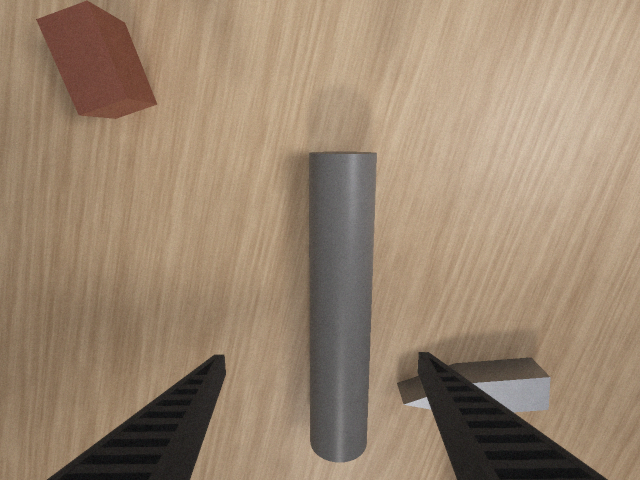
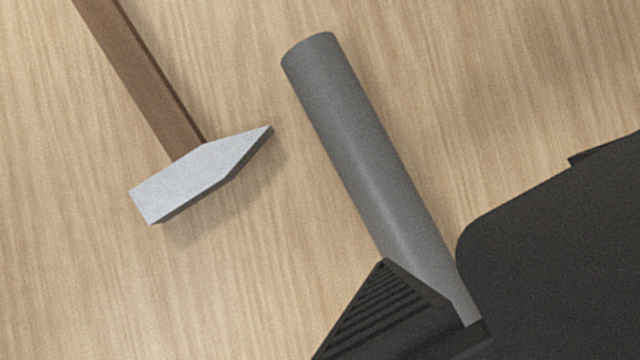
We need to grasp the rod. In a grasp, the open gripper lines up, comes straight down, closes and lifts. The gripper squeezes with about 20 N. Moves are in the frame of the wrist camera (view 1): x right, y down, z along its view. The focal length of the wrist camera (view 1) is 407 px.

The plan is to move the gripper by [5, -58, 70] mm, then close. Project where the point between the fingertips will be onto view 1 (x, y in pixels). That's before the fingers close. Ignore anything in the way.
[331, 203]

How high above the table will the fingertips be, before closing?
17 mm

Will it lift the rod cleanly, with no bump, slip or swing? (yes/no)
yes
